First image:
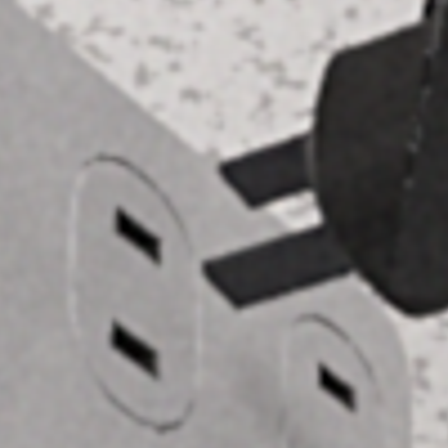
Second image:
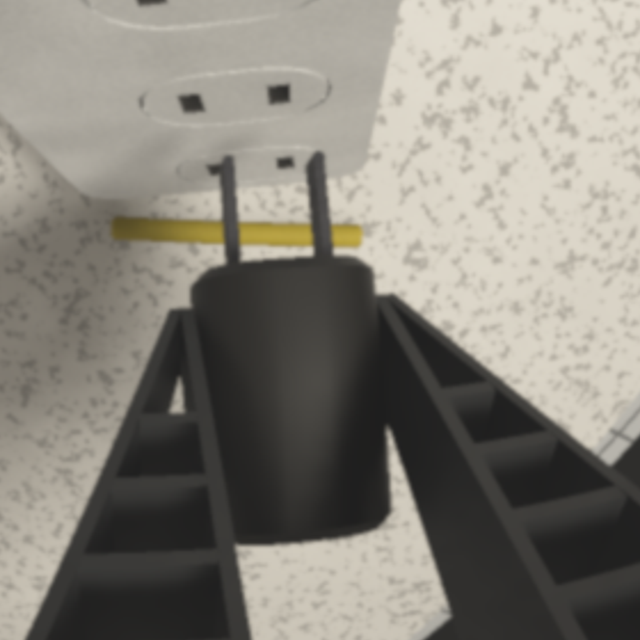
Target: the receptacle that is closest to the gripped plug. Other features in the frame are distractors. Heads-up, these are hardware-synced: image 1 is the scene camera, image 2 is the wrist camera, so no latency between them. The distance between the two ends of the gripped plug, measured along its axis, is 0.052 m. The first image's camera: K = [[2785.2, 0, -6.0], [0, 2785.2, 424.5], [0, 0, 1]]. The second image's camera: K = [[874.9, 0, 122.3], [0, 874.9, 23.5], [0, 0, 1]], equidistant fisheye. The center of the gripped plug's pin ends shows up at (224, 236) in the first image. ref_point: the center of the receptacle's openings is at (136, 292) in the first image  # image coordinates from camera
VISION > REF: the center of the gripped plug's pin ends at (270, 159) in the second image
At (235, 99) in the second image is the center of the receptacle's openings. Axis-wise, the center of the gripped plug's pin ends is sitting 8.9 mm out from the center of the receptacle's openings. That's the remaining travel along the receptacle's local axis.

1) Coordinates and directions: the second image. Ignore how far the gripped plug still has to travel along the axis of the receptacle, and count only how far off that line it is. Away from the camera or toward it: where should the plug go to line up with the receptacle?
Toward it
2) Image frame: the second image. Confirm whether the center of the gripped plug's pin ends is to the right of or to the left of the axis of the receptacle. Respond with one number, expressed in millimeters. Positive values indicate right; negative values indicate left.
4
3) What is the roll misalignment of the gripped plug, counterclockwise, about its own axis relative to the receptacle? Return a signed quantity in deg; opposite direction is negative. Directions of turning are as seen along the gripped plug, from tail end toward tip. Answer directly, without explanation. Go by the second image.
-11
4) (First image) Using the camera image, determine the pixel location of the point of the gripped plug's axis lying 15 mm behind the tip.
(359, 192)
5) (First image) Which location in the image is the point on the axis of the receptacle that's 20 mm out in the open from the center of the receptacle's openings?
(313, 235)
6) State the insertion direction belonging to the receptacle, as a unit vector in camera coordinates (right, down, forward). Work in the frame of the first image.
[-0.79, 0.24, 0.56]
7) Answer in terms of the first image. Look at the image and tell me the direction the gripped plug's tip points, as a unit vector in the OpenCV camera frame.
[-0.79, 0.24, 0.56]
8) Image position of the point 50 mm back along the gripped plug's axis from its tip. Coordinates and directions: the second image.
(294, 516)
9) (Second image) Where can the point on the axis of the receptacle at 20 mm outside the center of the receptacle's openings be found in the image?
(245, 236)
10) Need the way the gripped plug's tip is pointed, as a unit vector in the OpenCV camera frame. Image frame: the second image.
[-0.03, -0.90, 0.42]
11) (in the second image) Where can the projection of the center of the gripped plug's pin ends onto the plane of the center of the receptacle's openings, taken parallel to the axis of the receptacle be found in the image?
(265, 100)
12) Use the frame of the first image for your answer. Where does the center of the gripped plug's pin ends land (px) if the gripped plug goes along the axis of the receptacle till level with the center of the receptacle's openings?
(147, 262)
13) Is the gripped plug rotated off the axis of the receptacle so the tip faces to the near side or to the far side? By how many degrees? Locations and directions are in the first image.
0°
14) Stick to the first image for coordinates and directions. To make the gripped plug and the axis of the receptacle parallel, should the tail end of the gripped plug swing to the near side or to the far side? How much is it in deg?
0°
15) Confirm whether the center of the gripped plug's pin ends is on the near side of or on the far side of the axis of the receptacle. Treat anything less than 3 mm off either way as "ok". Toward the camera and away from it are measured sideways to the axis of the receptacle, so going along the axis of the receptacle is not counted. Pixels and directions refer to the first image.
Far side
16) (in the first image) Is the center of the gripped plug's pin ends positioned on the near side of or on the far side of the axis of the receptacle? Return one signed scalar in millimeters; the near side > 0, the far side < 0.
-4
